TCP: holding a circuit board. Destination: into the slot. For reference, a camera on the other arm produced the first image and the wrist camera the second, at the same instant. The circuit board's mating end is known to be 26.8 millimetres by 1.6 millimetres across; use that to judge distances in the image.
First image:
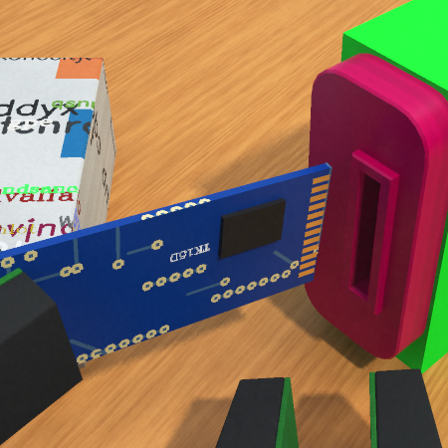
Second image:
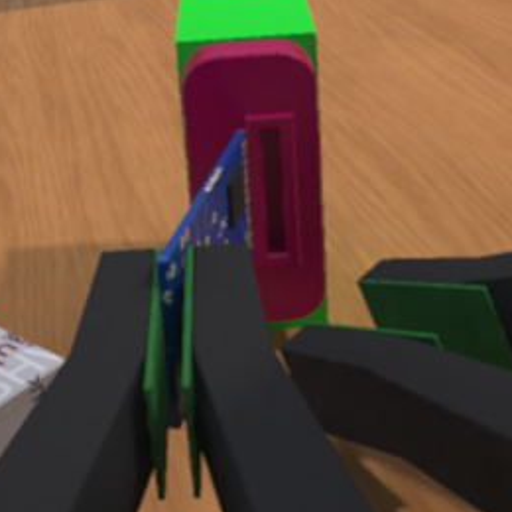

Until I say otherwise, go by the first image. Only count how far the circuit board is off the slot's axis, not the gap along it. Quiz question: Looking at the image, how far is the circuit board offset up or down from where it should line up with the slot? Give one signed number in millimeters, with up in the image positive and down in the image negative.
+7 mm
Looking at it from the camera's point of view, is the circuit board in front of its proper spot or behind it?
behind
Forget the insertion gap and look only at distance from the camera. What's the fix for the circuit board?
Move it toward the camera.
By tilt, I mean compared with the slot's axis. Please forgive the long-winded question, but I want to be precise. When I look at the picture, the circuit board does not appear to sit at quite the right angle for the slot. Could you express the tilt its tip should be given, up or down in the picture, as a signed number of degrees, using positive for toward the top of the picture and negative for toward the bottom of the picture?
+13°
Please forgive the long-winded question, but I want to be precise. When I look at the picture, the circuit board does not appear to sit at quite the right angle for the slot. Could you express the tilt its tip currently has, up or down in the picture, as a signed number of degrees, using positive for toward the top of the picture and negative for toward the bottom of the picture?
-13°
